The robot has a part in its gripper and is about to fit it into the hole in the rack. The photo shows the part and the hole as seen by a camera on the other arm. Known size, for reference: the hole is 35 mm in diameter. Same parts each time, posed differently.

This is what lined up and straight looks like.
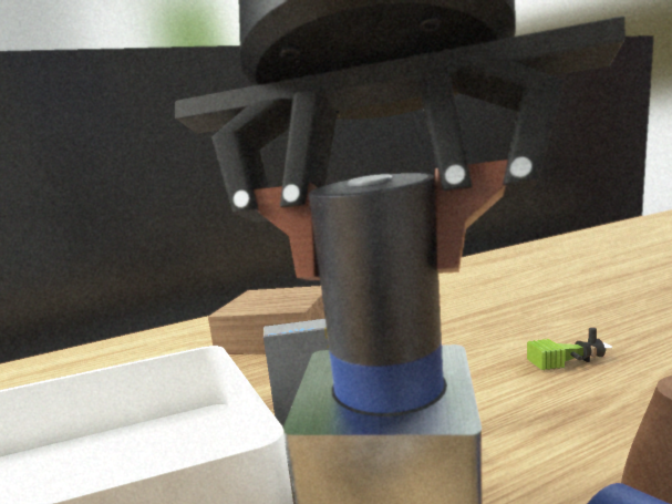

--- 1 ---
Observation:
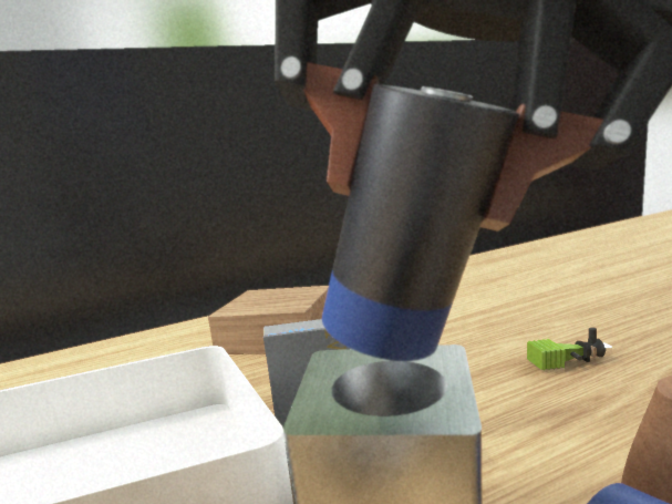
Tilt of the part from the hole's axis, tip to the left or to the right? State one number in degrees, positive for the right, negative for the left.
-18.7
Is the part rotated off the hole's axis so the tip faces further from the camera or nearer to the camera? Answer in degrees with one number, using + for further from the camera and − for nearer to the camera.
4.5
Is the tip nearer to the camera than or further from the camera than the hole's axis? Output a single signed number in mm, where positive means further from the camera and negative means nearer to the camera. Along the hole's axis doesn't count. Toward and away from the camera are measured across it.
-6.7
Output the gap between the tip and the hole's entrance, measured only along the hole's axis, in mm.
21.5

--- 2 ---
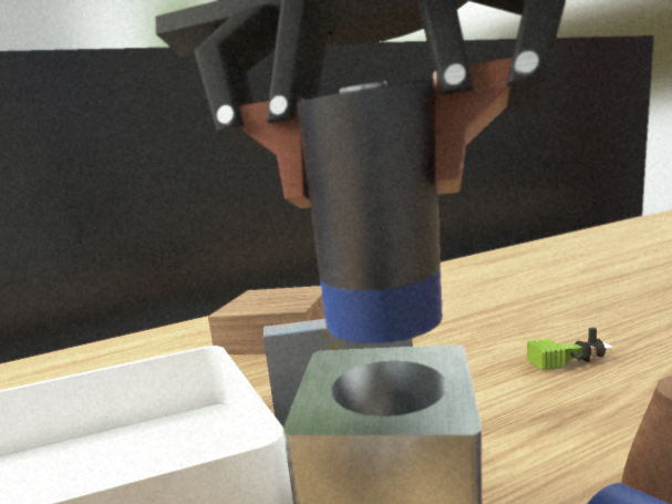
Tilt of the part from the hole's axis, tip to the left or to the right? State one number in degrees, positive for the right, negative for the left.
0.0
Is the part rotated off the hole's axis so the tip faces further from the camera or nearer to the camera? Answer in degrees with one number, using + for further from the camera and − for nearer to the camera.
0.0
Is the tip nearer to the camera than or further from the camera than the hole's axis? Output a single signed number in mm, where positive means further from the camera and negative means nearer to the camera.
-2.2
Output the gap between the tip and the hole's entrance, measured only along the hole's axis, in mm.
22.6

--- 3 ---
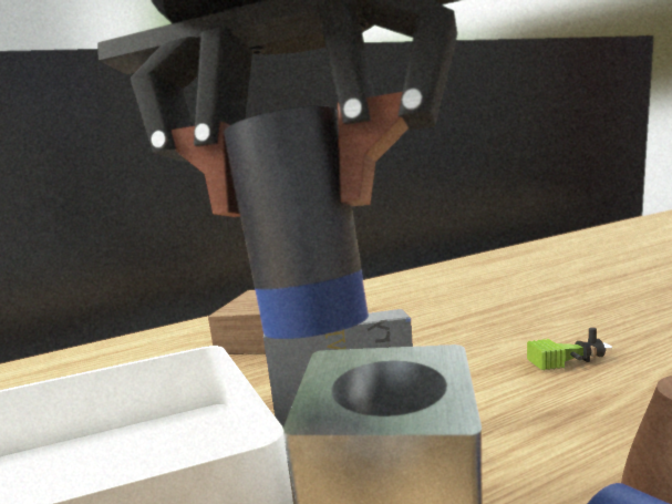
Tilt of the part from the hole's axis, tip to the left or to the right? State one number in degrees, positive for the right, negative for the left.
2.8
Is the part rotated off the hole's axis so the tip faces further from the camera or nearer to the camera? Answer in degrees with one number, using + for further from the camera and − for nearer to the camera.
-9.8
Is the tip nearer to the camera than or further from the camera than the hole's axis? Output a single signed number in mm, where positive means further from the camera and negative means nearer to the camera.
7.3
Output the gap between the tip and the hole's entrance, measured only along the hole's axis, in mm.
19.8

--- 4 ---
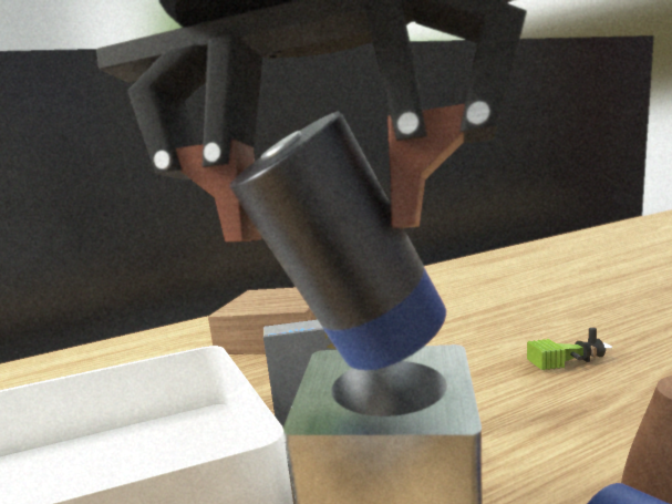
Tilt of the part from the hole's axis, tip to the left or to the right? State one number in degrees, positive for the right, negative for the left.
22.8
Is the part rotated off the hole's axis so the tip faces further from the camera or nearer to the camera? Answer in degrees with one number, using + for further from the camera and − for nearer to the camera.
7.8
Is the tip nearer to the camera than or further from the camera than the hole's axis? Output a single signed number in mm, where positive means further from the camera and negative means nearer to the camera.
-0.4
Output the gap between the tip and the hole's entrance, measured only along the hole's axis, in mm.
17.7

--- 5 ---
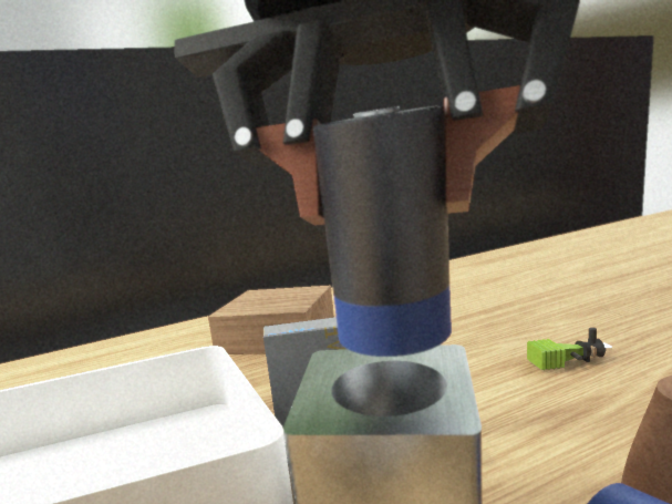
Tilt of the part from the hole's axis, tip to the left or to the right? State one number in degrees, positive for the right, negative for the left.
0.0
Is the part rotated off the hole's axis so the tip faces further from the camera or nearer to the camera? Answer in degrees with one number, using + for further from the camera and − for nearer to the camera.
0.0
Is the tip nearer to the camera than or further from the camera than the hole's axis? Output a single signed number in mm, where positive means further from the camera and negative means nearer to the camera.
1.9
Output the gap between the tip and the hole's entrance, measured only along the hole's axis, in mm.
16.5

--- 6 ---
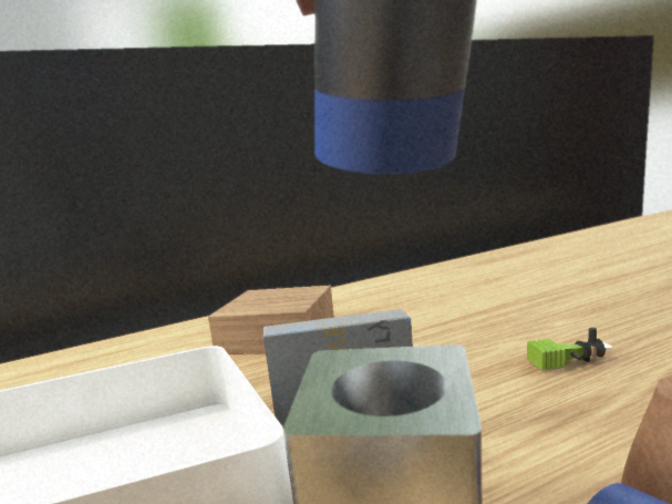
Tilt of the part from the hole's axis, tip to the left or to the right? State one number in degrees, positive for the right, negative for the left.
-8.2
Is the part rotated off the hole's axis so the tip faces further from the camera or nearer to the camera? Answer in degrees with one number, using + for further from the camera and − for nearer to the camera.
11.1
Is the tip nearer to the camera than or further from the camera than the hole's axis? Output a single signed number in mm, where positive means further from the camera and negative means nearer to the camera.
-10.5
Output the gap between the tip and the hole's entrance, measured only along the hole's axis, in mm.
68.9

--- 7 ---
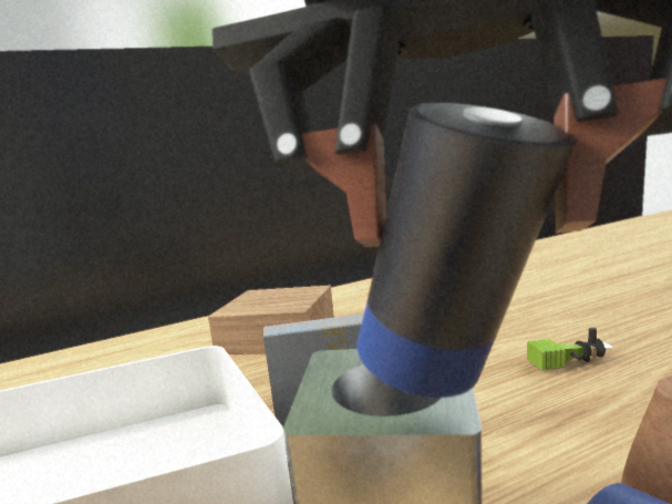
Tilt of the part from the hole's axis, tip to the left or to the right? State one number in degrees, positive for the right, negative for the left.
-16.3
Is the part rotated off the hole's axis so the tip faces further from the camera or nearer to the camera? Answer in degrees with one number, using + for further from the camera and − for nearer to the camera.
10.8
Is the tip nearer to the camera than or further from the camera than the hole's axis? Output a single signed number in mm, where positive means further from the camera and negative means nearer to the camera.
-13.9
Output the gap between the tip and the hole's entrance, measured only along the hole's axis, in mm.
15.9
